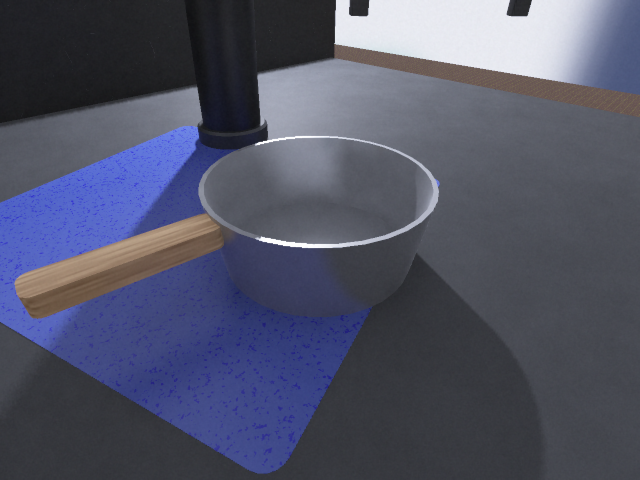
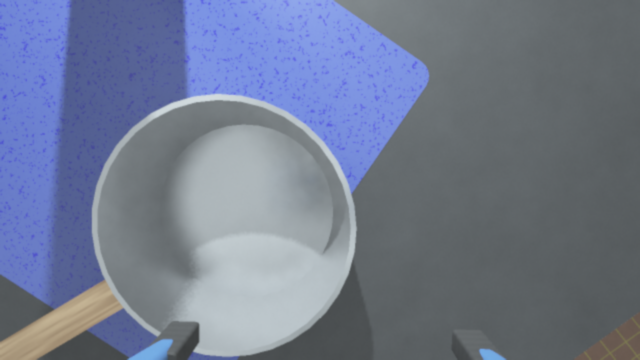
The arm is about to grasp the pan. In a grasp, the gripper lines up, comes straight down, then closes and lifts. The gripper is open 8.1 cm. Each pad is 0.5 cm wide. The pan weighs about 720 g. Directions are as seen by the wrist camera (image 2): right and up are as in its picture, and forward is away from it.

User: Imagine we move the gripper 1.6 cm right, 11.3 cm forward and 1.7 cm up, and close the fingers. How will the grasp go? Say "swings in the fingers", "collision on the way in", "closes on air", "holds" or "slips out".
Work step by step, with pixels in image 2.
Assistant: Open fingertips: [284, 228] and [408, 231]
Their height above the table: 5.1 cm
Way in: clear.
The fingers overlap it by 1.3 cm from their tips.
Width at the pads: 0.5 cm
Once gripped, the pads press on it about 5° from head-on.
Weight: about 720 g
Center of mass: [234, 220], 8.5 cm horizontally from the middle of where it's gripped
That's more twist than the pads can resist.
Answer: swings in the fingers
